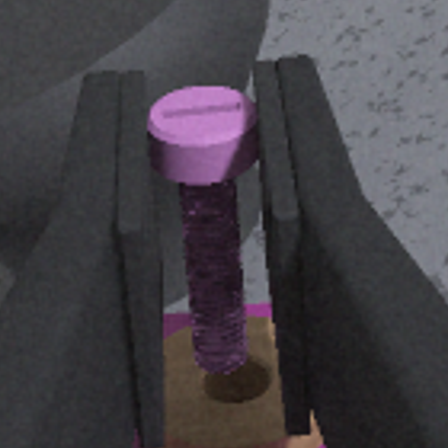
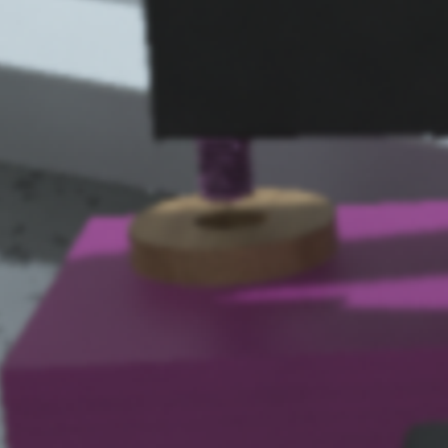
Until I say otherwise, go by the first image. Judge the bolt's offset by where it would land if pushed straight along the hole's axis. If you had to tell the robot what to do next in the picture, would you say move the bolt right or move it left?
I'd say move it right.
